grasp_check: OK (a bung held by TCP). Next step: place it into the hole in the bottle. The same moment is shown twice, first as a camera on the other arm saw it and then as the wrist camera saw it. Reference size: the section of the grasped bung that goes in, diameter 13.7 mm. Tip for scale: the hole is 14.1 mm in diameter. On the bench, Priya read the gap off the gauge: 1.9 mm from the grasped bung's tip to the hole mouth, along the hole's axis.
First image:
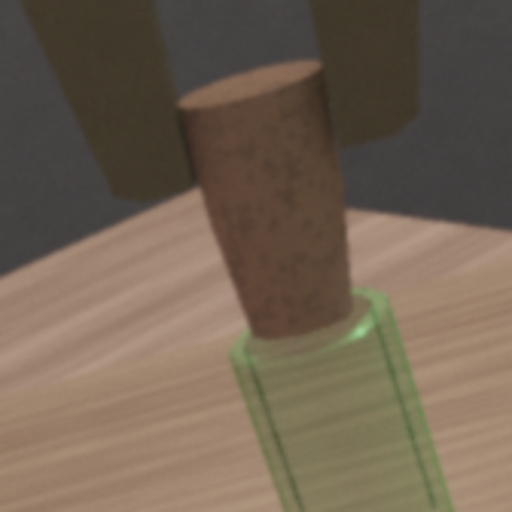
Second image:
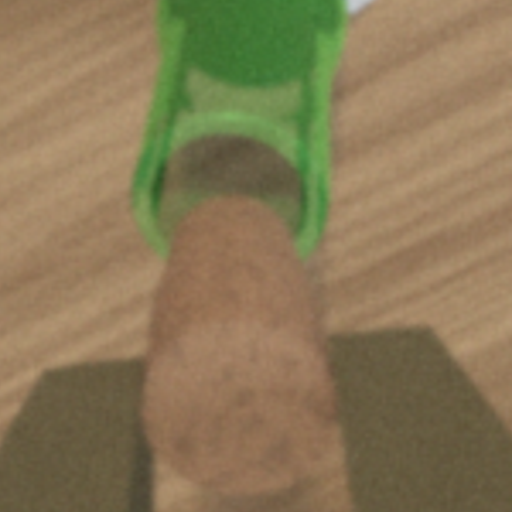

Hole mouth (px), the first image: [306, 325]
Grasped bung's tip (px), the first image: [302, 320]
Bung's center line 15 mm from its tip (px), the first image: [269, 176]
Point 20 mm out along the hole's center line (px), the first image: [246, 143]
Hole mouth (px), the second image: [228, 203]
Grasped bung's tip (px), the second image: [232, 250]
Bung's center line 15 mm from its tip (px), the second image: [236, 342]
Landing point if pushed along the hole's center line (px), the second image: [233, 239]
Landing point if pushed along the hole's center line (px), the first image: [307, 337]

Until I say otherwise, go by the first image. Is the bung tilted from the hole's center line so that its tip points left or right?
Left

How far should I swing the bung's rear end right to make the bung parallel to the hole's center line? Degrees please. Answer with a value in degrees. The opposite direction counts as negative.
-6

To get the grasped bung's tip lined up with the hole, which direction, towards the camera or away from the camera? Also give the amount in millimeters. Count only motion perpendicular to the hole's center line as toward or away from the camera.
3.6 mm away

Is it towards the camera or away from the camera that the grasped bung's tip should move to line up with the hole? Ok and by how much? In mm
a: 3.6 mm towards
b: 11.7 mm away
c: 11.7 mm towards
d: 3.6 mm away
d

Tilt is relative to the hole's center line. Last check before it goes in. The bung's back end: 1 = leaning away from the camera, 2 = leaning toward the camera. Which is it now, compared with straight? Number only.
1

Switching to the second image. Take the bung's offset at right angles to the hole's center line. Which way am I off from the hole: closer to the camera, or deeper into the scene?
Deeper into the scene.

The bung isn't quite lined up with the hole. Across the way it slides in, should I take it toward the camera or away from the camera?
toward

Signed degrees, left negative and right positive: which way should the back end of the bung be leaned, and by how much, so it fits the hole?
-4°

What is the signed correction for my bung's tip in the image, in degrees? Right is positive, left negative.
4°
